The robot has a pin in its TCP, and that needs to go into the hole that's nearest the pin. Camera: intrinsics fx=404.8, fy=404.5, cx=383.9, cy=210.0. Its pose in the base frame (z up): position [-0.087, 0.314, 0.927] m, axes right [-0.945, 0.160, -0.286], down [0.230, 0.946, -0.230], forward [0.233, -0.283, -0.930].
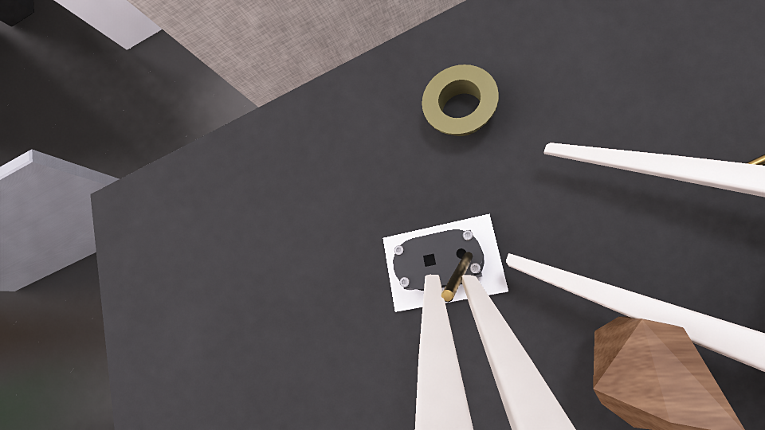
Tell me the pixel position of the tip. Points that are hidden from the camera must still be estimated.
[468, 255]
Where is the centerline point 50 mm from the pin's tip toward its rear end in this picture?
[454, 281]
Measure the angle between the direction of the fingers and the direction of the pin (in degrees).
17.1 degrees
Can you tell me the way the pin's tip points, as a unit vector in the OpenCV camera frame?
[0.31, -0.12, 0.94]
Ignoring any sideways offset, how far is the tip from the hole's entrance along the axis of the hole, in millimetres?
Hard to tell from nearly end-on: probably 0 to 15 mm. A look from the side would help.
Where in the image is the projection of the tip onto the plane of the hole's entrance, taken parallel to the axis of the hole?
[468, 256]
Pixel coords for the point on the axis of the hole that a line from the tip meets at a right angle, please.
[460, 253]
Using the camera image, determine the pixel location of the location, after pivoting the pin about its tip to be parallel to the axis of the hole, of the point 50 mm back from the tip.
[457, 241]
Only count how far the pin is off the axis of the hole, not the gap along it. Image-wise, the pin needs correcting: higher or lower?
Higher
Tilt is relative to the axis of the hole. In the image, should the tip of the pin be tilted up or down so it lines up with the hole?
down
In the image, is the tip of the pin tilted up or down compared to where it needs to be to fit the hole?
up
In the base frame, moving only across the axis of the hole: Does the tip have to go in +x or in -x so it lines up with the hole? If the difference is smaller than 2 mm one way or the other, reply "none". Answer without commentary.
+x
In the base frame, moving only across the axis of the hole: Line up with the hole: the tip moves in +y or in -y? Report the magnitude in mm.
-y, 2.4 mm
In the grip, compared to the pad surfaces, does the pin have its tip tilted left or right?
Right
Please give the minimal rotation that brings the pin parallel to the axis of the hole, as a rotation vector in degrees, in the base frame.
[19, -6, 0]
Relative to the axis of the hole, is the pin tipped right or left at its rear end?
Left
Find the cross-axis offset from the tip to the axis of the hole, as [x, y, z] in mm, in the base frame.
[3.7, -2.4, 0.0]
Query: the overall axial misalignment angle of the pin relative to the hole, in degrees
20.1 degrees
